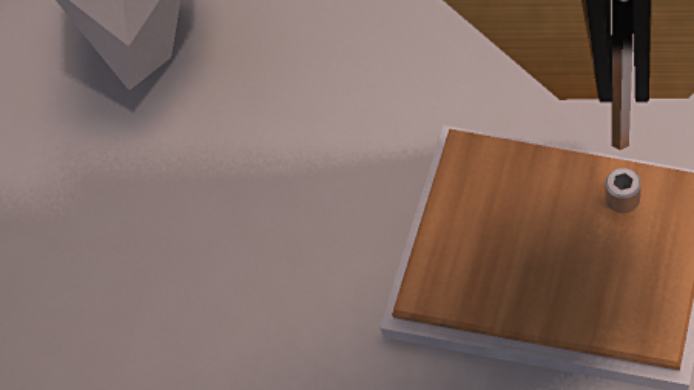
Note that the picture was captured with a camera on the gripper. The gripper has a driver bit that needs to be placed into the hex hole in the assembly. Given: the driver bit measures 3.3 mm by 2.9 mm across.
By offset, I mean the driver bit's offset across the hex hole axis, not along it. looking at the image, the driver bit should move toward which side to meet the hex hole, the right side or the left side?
the right side
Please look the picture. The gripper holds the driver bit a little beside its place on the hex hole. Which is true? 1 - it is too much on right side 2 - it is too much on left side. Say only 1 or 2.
2
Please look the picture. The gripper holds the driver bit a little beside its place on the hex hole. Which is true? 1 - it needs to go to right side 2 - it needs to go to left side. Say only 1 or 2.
1
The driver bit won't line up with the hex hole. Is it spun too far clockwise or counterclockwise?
It's spun 11° too far counterclockwise.
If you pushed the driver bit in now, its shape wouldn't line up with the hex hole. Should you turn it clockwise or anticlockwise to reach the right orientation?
Turn it clockwise.
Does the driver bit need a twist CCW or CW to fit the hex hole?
It needs an 11° twist CW.
